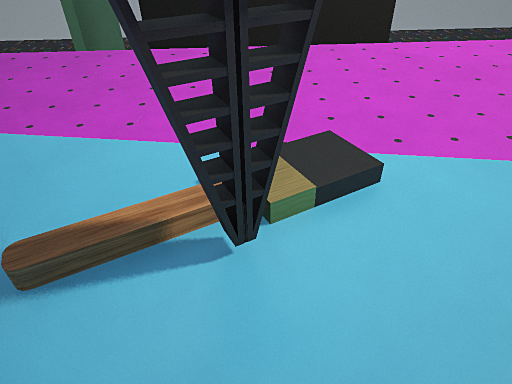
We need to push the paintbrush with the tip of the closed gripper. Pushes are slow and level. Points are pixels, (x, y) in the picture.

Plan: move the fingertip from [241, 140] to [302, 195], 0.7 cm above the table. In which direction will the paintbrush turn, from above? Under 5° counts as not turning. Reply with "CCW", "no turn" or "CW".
CW
